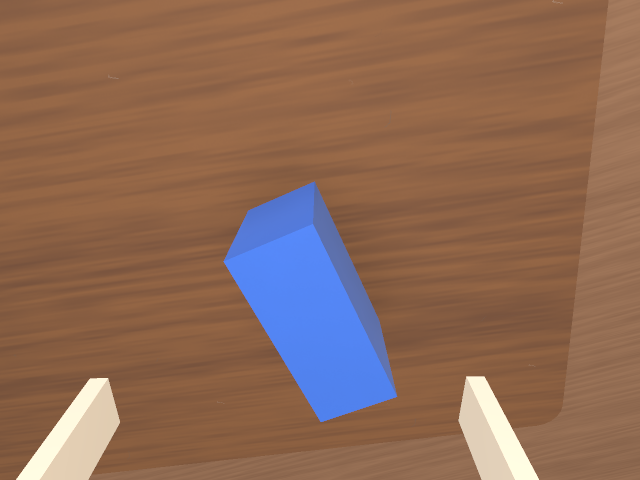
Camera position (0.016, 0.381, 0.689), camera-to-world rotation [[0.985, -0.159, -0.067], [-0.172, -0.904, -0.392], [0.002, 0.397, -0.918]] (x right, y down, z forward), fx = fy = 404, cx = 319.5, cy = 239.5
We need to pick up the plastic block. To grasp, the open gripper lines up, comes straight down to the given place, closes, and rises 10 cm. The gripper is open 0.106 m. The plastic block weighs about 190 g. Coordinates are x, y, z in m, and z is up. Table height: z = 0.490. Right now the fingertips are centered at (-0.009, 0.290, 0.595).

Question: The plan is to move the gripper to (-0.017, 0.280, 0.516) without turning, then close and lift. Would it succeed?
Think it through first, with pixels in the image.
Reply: Open fingertips: (181, 296) and (395, 294)
Their height above the table: 0.026 m
Way in: clear.
The fingers overlap it by 0.033 m from their tips.
Width at the pads: 0.045 m
Once gripped, the pads press on it about 10° from head-on.
Weight: about 190 g
Center of mass: (317, 297), 0.001 m horizontally from the middle of where it's gripped
The pads can hold that.
Answer: Yes

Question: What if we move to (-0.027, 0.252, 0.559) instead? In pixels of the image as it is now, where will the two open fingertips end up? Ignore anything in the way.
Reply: (147, 406) and (394, 405)

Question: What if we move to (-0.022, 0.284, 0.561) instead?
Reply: (130, 350) and (401, 349)

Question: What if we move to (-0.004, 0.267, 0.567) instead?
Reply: (182, 387) and (453, 386)

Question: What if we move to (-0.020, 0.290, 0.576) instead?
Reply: (110, 363) and (413, 361)

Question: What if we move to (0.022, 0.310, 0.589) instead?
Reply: (200, 320) and (560, 319)

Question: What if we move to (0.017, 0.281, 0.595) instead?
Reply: (206, 409) and (548, 408)
